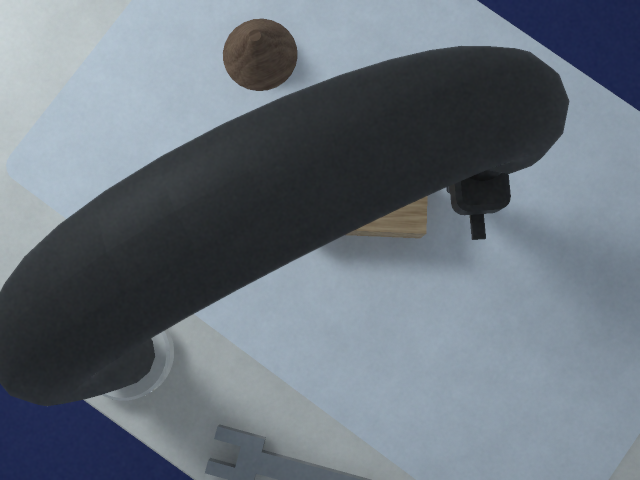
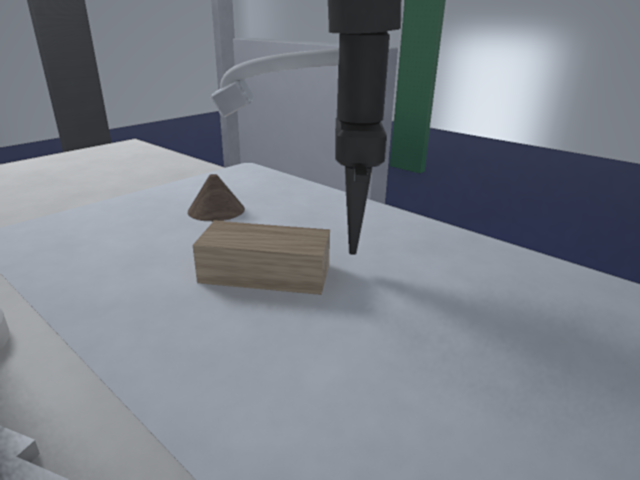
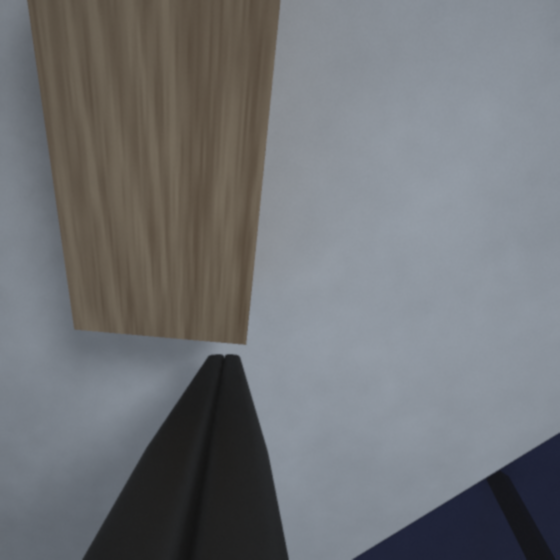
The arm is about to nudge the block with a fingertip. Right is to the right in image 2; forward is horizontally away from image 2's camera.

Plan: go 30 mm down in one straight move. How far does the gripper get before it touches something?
About 23 mm
